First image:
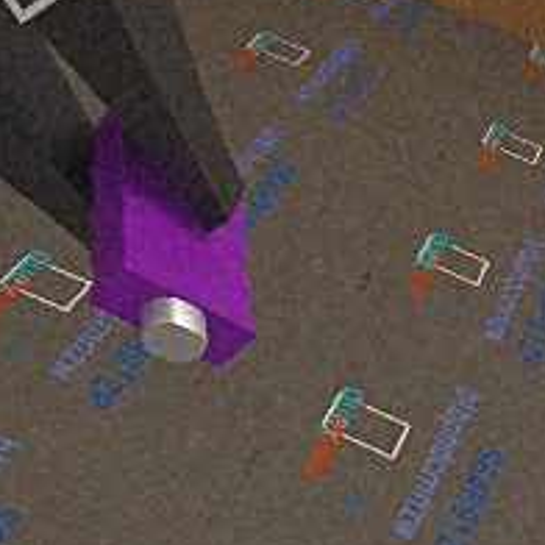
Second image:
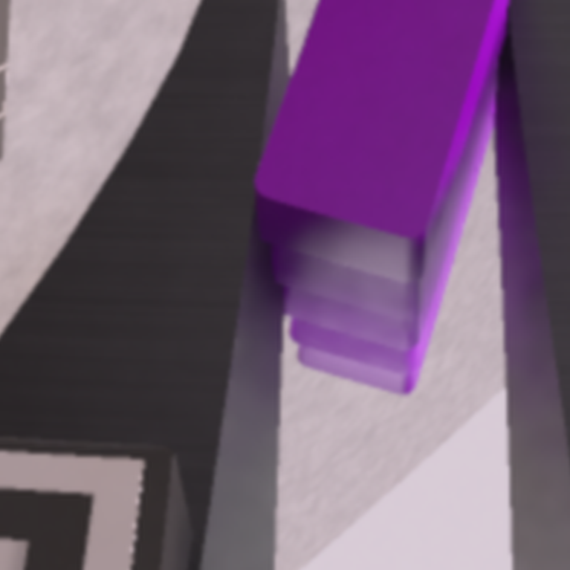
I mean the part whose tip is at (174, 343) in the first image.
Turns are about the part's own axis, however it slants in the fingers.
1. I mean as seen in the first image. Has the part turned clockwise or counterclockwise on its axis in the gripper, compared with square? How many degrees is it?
Counterclockwise, 17 deg
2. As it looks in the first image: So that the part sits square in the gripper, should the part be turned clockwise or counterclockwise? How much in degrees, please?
Clockwise, 17 deg
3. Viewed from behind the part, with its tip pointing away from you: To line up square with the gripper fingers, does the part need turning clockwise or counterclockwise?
Counterclockwise
